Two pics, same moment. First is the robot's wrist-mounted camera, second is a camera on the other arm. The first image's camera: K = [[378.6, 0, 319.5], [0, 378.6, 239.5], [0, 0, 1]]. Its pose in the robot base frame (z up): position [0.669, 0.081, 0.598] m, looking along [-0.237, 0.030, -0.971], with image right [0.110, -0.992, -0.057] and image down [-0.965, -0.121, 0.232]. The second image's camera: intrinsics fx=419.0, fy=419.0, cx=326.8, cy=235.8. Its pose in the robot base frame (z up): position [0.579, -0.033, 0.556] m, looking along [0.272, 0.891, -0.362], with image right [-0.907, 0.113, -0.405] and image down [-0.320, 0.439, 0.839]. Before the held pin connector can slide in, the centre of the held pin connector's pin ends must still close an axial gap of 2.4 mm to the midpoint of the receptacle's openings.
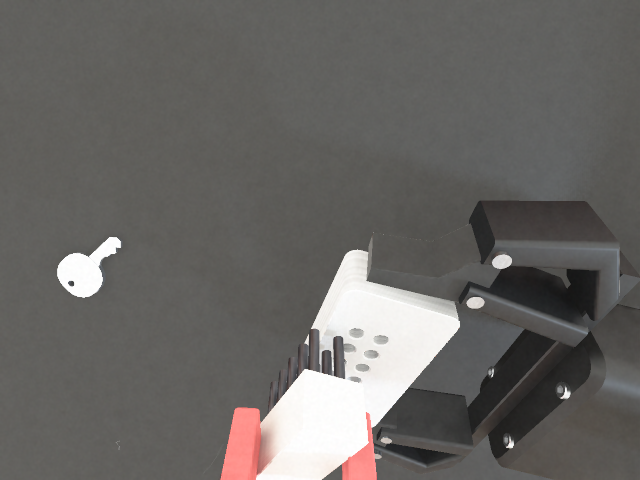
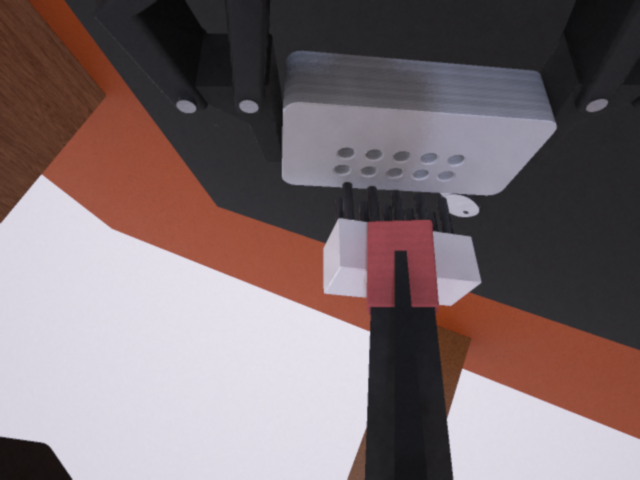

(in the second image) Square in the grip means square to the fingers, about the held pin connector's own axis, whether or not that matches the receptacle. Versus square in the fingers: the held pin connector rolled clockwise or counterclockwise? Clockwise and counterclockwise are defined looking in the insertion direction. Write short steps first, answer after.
Across its leading end, its midline runs from (338, 192) to (439, 207)
Square in the fingers, that would run from (337, 205) to (446, 195)
So it's rolled about 23° clockwise
Answer: Clockwise

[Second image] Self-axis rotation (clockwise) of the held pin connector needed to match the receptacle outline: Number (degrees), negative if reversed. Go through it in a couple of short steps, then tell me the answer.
Across its leading end, its midline runs from (338, 192) to (439, 207)
Matched to the receptacle, that would run from (337, 197) to (443, 203)
So it's rolled about 9° clockwise
Answer: -9

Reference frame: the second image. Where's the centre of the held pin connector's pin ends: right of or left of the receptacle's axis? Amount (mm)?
Left, 3.1 mm

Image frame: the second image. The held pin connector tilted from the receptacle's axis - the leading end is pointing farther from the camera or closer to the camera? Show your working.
If it were straight, the held pin connector would be seen about 59° from end-on
It's seen about 54° from end-on
Its tail end leans 59 - 54 = 5° closer to the camera, so its leading end points farther from the camera
Answer: Farther

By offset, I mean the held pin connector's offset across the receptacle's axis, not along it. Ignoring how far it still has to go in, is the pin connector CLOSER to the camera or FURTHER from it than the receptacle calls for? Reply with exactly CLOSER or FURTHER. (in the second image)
FURTHER

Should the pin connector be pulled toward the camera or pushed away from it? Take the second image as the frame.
pulled

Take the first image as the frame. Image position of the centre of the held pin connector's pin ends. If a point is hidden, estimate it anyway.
(304, 362)

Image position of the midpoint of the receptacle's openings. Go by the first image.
(350, 365)

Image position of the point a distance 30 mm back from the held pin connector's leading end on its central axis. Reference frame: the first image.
(300, 463)

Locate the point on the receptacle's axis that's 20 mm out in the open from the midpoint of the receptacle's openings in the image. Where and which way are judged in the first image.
(348, 425)

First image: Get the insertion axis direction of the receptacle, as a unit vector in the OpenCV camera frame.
[0.10, -0.61, 0.79]

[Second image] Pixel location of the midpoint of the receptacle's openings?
(398, 165)

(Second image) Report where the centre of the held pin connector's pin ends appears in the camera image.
(390, 200)

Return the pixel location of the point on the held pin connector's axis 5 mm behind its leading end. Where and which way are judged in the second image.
(392, 212)

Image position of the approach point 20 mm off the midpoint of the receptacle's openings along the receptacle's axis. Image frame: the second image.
(403, 226)

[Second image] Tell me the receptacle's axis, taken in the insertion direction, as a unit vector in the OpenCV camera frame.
[0.00, -0.90, 0.44]

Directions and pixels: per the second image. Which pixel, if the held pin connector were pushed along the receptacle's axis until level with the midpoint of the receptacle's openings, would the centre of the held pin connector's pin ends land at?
(390, 193)

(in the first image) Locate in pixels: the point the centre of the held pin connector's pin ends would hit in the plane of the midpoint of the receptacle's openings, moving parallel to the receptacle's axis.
(305, 356)
